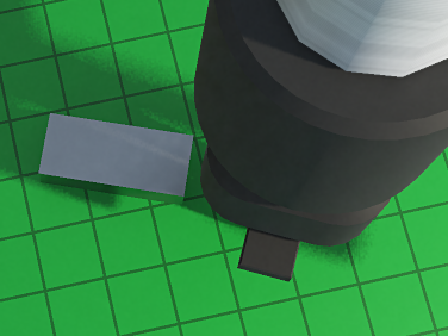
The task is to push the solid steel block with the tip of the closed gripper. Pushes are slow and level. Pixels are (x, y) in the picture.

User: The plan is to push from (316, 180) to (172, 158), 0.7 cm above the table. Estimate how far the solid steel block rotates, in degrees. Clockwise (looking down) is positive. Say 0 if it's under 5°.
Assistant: 0
